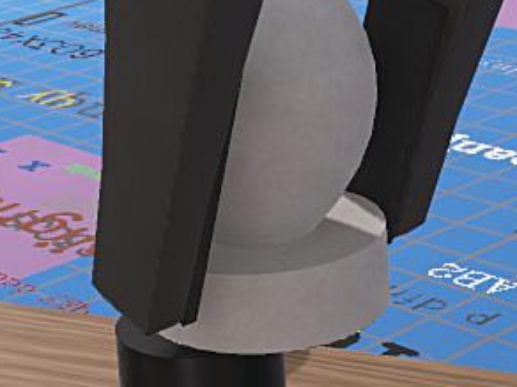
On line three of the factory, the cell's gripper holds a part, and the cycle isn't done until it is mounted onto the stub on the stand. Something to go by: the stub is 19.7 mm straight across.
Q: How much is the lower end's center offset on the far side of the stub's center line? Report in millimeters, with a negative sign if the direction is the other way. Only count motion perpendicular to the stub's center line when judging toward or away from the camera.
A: -4.5
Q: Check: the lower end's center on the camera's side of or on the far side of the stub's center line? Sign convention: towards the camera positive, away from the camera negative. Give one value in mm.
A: +4.5
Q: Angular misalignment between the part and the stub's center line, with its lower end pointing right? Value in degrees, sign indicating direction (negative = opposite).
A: +1
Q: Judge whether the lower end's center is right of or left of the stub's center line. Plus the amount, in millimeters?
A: 7.8 mm right
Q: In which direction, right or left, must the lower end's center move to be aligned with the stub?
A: left
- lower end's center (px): (263, 300)
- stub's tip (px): (198, 323)
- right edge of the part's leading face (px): (389, 292)
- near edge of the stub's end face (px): (198, 358)
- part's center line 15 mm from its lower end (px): (253, 177)
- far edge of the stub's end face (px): (197, 291)
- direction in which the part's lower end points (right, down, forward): [0.10, 0.97, 0.21]
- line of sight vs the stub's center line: 67 degrees
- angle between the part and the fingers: 19 degrees
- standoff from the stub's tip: 4.3 mm
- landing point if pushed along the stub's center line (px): (266, 335)
